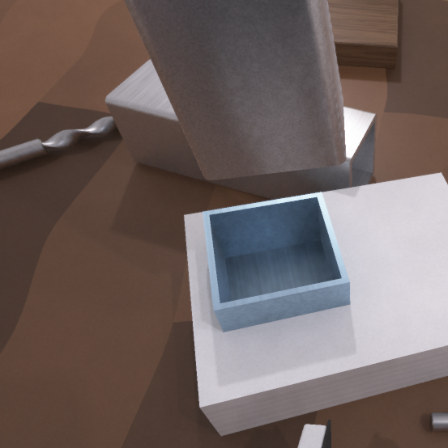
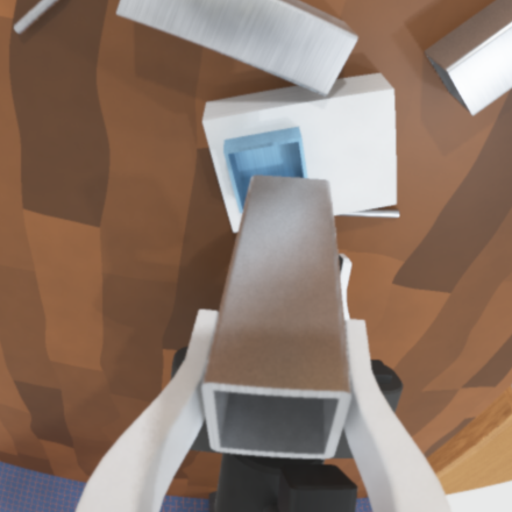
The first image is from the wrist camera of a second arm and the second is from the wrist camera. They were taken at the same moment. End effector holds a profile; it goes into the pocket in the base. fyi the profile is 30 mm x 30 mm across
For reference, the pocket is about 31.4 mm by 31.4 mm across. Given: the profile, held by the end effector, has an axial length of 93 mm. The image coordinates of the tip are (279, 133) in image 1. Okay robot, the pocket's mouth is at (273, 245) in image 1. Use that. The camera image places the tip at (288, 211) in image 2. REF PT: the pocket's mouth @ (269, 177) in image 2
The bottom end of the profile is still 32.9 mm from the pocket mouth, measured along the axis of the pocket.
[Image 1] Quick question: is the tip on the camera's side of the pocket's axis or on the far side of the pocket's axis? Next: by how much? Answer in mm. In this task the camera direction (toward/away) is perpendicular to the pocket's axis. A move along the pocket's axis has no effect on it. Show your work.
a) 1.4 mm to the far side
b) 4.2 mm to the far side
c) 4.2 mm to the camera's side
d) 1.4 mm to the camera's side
Image 1: tip at (279, 133), pocket at (273, 245)
Image 2: tip at (288, 211), pocket at (269, 177)
Let g be the gap along the axis, d the offset away from image 1's camera, and s the offset to the right in image 1
s ≈ 6.5 mm
In image 1 it looks 24.5 mm out along the axis: 0.65 g + 0.76 d - 0.03 s = 24.5
In image 2 it looks 14.0 mm out along the axis: 0.54 g - 0.84 d - 0.05 s = 14.0
Solving: g = 33.1 mm, d = 4.2 mm
So: b
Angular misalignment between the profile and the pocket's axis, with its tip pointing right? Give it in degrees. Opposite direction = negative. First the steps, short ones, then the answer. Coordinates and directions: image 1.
Tip at (279, 133)
20 mm back along its center line: (253, 42)
If it were straight, that would be at (265, 46)
The difference has a component of 11.1 px left
At about 5.28 px/mm, that's 11.1 / 5.28 = 2.1 mm
Its tail end leans asin(2.1 / 20) = 6° that way, so its tip points right
So: 6
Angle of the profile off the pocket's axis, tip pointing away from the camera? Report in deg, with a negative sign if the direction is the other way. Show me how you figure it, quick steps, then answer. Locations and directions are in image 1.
Tip at (279, 133)
20 mm back along its center line: (253, 42)
If it were straight, that would be at (265, 46)
The difference has a component of 7.0 px away from the camera
At about 2.73 px/mm, that's 7.0 / 2.73 = 2.6 mm
Its tail end leans asin(2.6 / 20) = 7° that way, so its tip points towards the camera
So: -7
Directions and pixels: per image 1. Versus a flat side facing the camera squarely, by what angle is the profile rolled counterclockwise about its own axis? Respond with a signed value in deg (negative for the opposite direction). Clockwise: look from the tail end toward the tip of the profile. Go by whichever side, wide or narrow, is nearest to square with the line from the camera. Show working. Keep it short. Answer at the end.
Across its tip, its midline runs from (213, 141) to (344, 126)
Square to the camera, that would run from (212, 148) to (342, 119)
So it's rolled about 12° clockwise
So: -12
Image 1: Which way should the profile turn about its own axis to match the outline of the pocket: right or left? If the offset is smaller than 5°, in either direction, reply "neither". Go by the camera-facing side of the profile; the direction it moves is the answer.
right
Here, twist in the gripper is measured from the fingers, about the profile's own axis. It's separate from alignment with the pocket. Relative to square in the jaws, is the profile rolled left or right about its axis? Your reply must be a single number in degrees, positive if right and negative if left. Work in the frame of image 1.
0
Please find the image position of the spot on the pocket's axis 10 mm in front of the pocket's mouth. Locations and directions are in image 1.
(267, 220)
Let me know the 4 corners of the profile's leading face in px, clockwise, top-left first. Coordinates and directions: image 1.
(222, 108), (342, 94), (346, 164), (202, 181)
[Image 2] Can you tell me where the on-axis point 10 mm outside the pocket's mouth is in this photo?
(270, 189)
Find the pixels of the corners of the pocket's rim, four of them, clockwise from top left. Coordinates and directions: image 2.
(227, 153), (298, 141), (307, 199), (242, 210)
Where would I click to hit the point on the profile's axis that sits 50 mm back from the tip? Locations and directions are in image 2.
(282, 298)
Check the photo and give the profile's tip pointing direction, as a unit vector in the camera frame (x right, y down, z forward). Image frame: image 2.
[0.05, -0.46, 0.89]
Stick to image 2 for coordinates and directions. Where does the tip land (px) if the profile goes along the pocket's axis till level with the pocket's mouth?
(282, 167)
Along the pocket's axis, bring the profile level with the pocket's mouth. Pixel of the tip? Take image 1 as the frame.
(294, 230)
